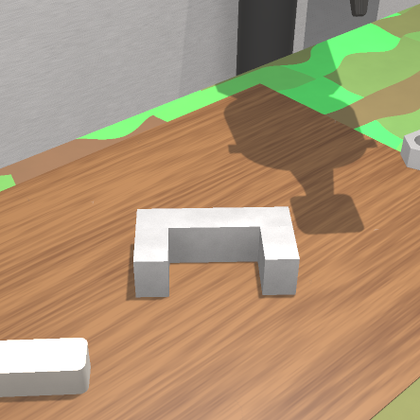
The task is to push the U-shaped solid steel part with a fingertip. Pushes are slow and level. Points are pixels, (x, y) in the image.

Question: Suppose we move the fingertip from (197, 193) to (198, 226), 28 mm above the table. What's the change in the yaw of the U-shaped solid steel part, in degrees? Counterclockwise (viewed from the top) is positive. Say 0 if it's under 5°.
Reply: 11
